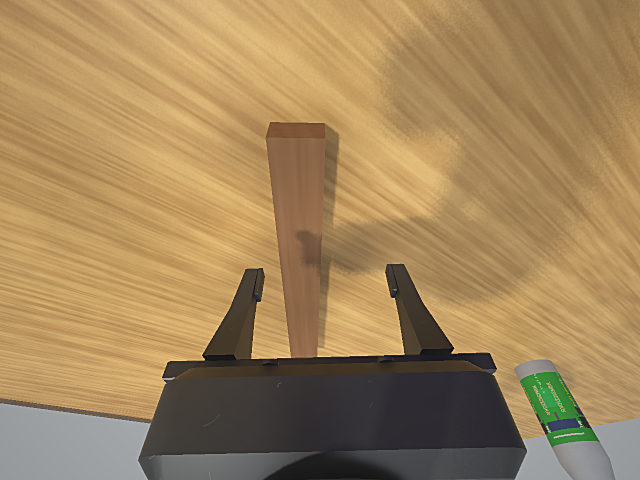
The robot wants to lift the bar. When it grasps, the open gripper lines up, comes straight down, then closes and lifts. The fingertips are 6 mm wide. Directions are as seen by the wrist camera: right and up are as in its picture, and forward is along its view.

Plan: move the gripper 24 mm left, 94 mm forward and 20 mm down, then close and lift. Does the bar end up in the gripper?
Yes
